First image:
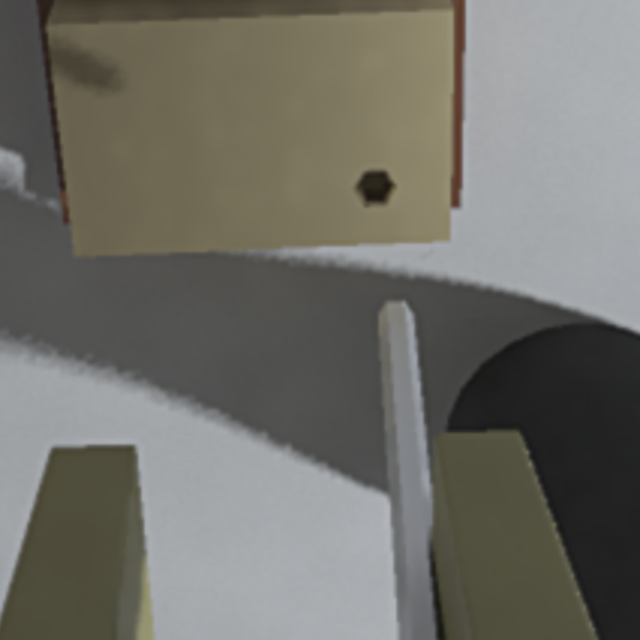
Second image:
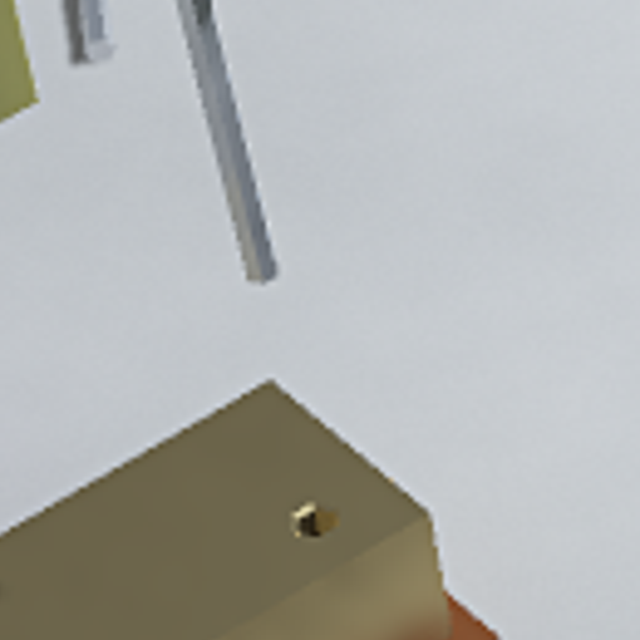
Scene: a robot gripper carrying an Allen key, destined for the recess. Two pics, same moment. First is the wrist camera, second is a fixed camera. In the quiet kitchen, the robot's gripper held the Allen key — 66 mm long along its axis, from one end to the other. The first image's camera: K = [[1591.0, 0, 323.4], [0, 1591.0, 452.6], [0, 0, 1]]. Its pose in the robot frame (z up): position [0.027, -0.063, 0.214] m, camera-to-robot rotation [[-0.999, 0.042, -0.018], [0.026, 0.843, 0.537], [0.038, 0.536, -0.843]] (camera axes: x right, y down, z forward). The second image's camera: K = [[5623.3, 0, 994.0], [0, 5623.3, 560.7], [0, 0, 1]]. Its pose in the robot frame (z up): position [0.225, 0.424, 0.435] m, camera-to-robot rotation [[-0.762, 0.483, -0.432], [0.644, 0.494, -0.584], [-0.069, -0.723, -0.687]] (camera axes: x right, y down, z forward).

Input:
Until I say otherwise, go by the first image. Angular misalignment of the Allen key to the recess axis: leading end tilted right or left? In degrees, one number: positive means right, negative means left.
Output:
2
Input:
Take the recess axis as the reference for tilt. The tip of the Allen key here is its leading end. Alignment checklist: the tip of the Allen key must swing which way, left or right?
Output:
left
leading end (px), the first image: [395, 314]
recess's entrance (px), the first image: [375, 188]
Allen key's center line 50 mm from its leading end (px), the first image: [418, 596]
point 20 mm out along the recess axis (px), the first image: [386, 256]
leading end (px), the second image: [263, 274]
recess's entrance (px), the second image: [315, 520]
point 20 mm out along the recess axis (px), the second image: [286, 382]
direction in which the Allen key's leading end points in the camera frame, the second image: [0.10, 0.70, 0.70]
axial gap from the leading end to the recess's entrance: 35 mm
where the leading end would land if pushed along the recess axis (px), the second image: [314, 519]
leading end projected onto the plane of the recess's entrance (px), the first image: [374, 187]
